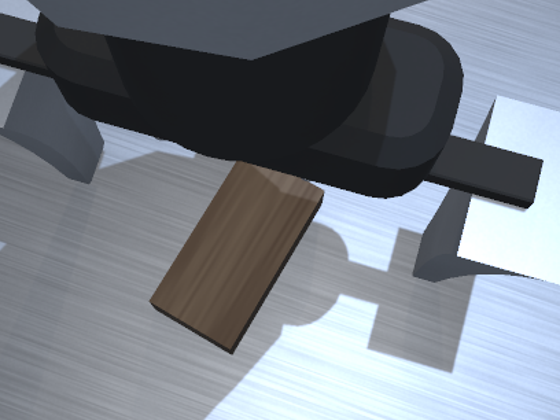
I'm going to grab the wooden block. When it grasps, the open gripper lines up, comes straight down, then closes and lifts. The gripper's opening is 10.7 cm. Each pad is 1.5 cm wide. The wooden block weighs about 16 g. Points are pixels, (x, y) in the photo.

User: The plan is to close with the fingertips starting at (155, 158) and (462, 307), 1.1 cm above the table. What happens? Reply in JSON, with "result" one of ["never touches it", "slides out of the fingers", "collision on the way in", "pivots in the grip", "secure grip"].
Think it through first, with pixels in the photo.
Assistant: Way in: clear.
The fingers overlap it by 0.5 cm from their tips.
Width at the pads: 3.2 cm
Once gripped, the pads press on it about 5° from head-on.
Weight: about 16 g
Center of mass: (238, 251), 1.5 cm horizontally from the middle of where it's gripped
The pads can hold that.
Answer: {"result": "secure grip"}
